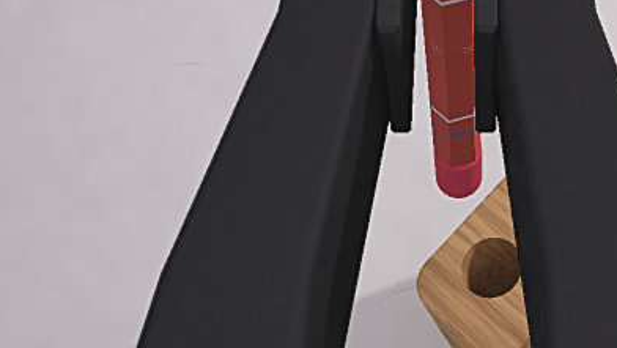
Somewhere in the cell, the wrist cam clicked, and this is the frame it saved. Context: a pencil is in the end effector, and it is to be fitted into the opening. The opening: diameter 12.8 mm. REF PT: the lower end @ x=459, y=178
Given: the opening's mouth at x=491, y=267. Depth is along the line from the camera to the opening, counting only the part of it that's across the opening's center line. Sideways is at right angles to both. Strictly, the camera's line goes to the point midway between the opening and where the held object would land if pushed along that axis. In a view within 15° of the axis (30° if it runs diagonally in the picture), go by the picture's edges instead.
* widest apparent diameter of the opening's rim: 63 px
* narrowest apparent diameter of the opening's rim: 58 px
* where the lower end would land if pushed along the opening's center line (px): x=506, y=278
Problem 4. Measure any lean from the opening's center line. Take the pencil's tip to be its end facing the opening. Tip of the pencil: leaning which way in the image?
Left
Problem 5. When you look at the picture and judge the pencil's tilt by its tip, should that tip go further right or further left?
The tip should go further right.
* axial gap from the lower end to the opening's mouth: 43.8 mm
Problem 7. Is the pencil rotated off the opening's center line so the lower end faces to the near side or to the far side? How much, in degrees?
8° to the far side
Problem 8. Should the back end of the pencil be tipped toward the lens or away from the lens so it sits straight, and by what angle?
Away from the lens, 8°
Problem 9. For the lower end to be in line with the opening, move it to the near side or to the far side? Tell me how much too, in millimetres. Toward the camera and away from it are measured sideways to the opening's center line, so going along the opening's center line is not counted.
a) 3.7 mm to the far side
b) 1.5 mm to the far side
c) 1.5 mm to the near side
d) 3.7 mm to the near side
a
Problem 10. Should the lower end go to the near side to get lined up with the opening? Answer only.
no
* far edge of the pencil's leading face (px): x=452, y=163
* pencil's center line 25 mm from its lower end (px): x=455, y=112
